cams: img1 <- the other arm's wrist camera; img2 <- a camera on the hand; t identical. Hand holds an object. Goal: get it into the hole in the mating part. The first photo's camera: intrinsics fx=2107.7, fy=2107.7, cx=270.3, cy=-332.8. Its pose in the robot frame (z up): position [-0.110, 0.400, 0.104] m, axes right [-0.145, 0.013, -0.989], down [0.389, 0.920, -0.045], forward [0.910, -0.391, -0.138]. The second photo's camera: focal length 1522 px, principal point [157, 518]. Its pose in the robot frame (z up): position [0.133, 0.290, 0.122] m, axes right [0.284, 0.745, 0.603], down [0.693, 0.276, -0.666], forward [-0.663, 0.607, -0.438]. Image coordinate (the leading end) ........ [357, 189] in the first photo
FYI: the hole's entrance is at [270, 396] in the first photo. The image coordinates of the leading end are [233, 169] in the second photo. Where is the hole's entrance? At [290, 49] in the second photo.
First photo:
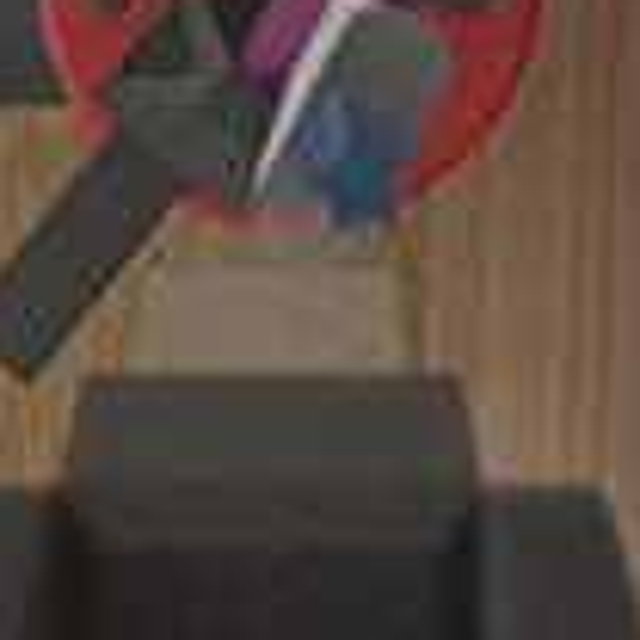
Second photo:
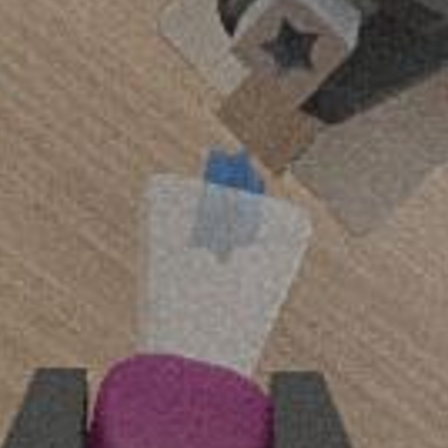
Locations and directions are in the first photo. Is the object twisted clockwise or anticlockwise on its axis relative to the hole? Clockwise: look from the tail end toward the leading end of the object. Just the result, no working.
Anticlockwise
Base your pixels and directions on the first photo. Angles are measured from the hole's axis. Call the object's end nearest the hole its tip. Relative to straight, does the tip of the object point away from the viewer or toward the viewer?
toward
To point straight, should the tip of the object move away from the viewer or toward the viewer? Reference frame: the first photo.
away
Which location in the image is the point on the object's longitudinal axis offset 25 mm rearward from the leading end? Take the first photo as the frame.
[342, 92]
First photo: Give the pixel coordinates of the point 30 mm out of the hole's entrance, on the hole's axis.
[270, 176]
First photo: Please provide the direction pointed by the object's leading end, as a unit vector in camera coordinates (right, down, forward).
[0.00, 0.01, -1.00]
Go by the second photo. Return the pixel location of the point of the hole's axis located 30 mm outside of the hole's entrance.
[262, 148]
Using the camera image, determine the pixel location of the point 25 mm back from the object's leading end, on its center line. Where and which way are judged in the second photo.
[209, 288]
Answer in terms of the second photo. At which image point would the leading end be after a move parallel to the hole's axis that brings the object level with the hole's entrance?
[263, 78]
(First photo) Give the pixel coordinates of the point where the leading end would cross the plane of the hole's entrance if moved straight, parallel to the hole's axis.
[383, 393]
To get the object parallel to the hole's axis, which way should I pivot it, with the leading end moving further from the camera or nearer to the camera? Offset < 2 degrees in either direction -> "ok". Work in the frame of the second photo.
ok
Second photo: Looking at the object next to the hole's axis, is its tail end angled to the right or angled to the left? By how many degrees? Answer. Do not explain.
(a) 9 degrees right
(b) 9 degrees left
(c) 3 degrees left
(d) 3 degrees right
d
